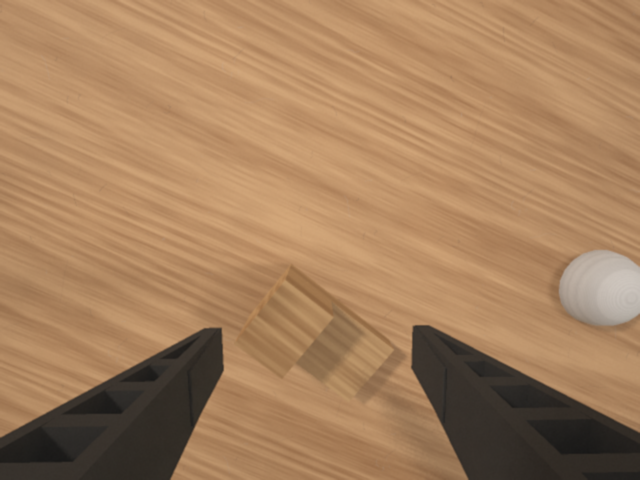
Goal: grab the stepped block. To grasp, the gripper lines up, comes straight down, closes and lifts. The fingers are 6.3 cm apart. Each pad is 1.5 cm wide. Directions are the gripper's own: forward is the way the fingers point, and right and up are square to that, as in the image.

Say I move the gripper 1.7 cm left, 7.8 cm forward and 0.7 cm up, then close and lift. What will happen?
It slips out as the fingers close.
